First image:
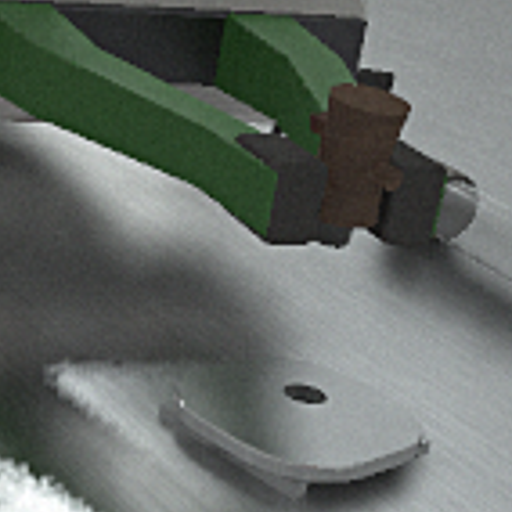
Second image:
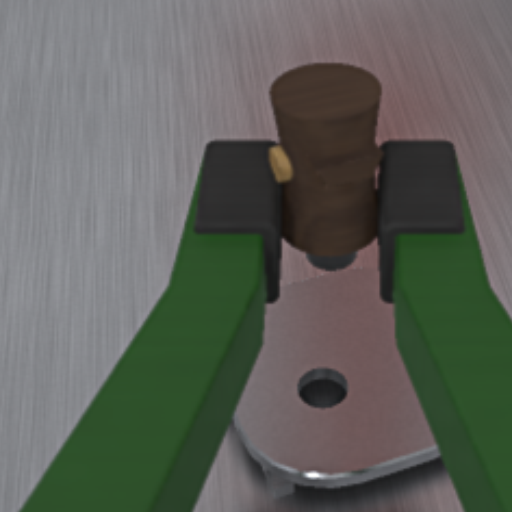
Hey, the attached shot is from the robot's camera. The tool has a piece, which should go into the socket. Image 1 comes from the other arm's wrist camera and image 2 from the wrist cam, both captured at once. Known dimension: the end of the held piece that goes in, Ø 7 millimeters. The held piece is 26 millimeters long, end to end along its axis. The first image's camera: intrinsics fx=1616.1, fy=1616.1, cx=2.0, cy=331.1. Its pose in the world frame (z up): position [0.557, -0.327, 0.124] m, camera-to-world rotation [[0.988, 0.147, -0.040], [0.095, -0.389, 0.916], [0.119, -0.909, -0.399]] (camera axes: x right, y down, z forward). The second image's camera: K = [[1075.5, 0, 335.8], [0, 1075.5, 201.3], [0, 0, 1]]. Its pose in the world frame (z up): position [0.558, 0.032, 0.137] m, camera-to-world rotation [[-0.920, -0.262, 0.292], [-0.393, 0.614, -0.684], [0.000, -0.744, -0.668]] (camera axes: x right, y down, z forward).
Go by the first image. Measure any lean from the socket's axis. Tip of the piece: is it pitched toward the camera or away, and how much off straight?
Away, 4°

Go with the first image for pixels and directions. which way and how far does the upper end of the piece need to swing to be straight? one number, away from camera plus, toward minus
+4°

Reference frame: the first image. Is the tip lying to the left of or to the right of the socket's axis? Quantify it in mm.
Left, 1.6 mm

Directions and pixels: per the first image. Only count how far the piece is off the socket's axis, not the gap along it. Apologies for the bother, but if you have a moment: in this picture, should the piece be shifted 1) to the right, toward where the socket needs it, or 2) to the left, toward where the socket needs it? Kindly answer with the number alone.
1
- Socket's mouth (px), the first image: [305, 393]
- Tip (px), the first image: [329, 239]
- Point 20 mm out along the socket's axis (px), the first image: [327, 290]
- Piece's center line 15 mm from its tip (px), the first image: [352, 158]
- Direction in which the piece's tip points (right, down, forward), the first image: [-0.17, 0.87, 0.47]
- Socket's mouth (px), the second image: [322, 387]
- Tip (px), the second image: [331, 255]
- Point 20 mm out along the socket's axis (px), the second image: [321, 298]
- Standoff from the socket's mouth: 29.3 mm
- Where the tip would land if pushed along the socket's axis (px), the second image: [332, 391]
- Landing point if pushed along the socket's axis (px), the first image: [296, 392]
